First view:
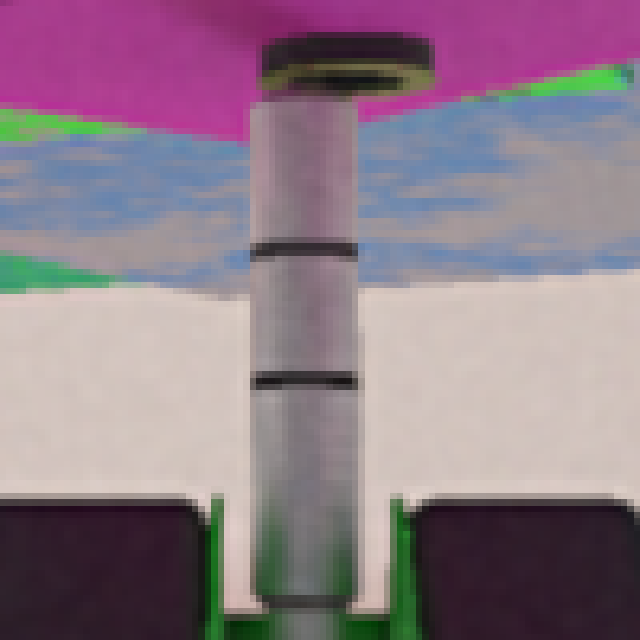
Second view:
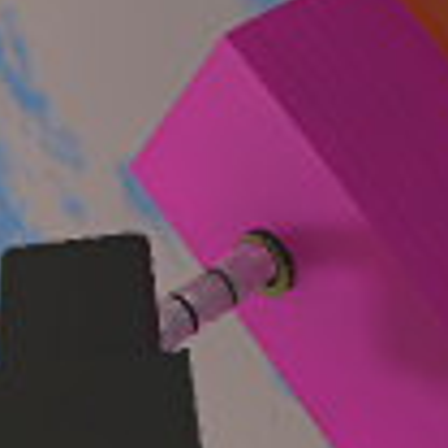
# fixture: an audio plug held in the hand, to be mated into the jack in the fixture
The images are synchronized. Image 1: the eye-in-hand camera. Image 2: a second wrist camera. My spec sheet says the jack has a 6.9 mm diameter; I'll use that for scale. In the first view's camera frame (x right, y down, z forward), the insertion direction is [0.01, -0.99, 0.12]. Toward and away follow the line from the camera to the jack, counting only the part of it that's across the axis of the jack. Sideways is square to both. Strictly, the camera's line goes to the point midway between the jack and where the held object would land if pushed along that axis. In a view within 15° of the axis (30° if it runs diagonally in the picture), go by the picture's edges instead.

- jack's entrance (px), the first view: (347, 82)
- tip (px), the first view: (303, 94)
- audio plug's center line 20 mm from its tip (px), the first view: (304, 436)
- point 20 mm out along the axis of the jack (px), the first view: (349, 421)
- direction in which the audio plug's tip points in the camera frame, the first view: [0.01, -0.99, 0.12]
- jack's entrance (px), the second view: (260, 266)
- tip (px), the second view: (263, 258)
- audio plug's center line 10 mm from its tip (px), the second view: (215, 291)
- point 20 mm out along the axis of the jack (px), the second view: (162, 333)
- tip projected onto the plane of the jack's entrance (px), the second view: (267, 255)
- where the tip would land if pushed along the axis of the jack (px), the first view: (303, 76)
